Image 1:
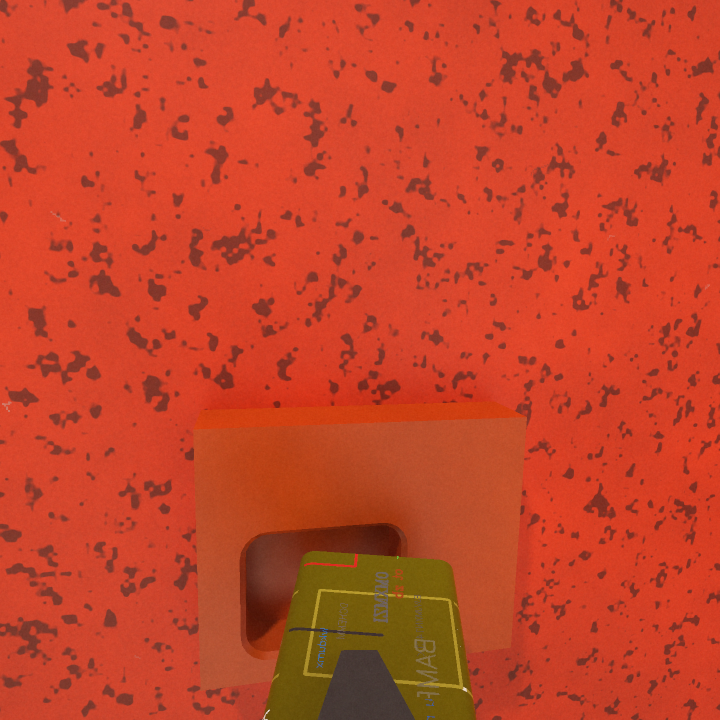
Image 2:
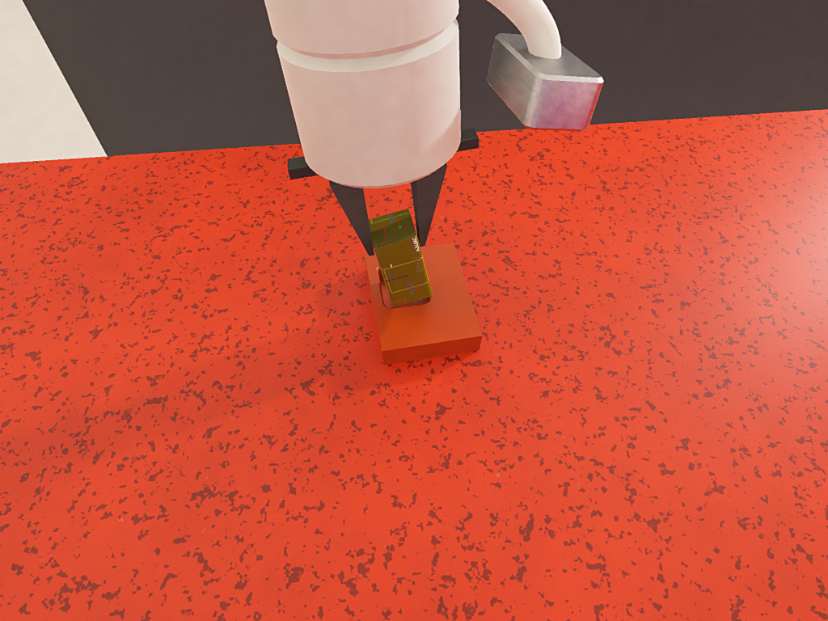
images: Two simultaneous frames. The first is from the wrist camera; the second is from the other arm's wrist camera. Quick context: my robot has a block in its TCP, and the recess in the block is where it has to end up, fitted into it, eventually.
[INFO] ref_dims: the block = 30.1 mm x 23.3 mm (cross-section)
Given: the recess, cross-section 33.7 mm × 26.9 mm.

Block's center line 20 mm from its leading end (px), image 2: [400, 258]
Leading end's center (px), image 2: [408, 285]
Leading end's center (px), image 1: [374, 601]
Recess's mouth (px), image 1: [326, 591]
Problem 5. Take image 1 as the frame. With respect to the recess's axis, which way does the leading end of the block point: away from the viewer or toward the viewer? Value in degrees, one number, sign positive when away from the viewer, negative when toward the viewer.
-7
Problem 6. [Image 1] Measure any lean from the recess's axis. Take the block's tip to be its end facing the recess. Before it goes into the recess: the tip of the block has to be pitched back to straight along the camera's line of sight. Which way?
Away from the lens
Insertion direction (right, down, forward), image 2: [-0.02, 0.58, 0.81]
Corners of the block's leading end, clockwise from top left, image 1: [300, 549], [454, 560], [443, 650], [301, 639]
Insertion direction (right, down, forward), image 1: [-0.21, -0.15, 0.97]
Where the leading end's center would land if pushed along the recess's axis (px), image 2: [408, 294]
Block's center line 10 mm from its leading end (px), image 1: [372, 644]
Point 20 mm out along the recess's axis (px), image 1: [342, 657]
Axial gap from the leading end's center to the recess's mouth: 8 mm
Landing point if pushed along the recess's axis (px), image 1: [366, 579]
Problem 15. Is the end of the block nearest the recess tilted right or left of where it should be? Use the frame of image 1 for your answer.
right
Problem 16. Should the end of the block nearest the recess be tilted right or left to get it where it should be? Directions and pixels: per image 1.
left
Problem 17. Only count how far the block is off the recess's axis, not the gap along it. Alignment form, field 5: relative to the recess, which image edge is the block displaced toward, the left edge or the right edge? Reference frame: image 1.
Right edge
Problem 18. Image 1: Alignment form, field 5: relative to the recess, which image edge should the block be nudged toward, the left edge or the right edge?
Left edge
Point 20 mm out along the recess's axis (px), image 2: [403, 261]
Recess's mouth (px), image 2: [403, 282]
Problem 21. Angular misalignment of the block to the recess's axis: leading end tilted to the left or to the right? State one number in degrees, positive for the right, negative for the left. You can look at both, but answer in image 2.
+14
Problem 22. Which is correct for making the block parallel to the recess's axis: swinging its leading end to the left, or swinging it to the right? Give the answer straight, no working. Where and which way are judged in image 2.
Left
